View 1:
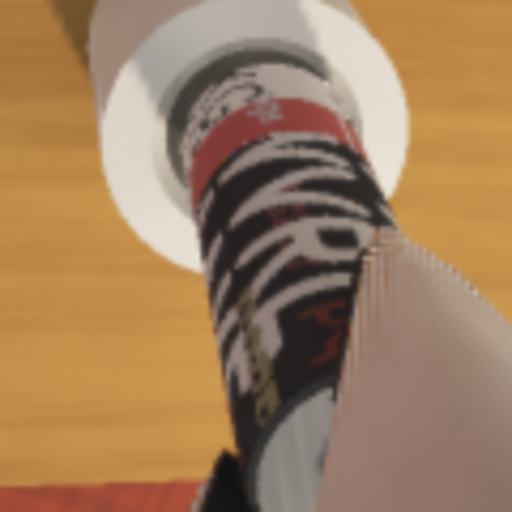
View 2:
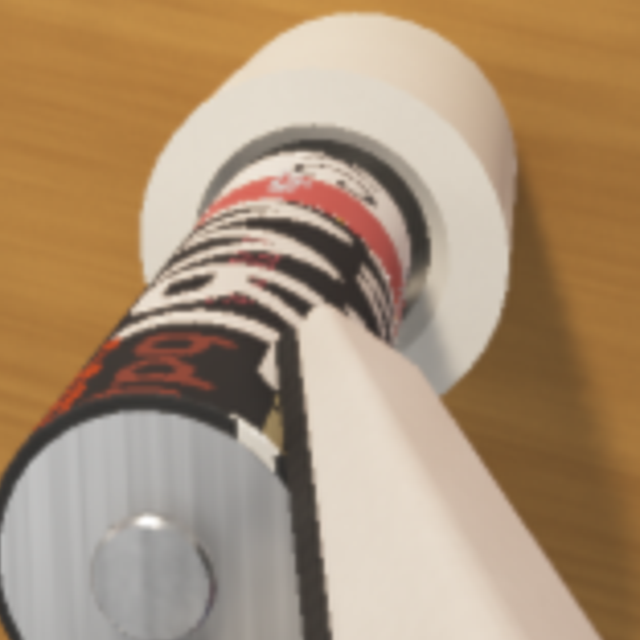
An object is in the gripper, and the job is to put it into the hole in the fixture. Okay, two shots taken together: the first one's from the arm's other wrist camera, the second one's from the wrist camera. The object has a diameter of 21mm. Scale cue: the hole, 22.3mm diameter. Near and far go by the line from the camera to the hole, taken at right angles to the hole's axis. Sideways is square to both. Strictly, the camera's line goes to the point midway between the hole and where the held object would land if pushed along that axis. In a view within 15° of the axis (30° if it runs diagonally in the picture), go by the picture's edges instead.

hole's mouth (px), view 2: (318, 250)
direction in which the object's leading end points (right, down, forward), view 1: [-0.21, -0.38, 0.90]
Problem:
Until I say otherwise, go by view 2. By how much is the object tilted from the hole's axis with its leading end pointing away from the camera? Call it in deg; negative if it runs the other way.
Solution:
3
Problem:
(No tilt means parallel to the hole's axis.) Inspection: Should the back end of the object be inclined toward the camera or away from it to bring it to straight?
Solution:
The back end should be inclined 3° away from the camera.
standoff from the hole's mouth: 1.6 mm
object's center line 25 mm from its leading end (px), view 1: (296, 234)
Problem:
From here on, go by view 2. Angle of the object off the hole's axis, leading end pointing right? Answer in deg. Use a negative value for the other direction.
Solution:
-1
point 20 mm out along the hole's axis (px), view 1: (283, 203)
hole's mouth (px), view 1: (258, 140)
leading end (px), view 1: (268, 143)
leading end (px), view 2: (306, 253)
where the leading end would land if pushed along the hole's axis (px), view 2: (308, 249)
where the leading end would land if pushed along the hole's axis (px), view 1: (266, 139)
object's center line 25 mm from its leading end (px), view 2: (270, 330)
